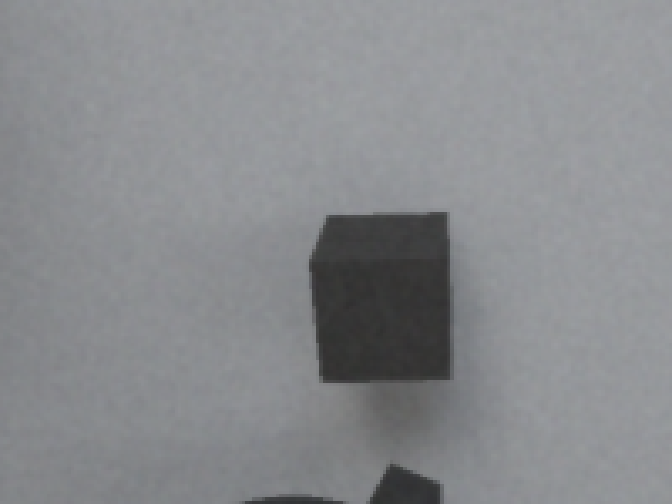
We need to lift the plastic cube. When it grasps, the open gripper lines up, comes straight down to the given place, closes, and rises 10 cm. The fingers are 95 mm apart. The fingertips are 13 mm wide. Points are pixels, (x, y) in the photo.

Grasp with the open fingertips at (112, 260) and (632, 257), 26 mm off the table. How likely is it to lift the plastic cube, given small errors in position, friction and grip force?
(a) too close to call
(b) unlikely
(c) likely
a
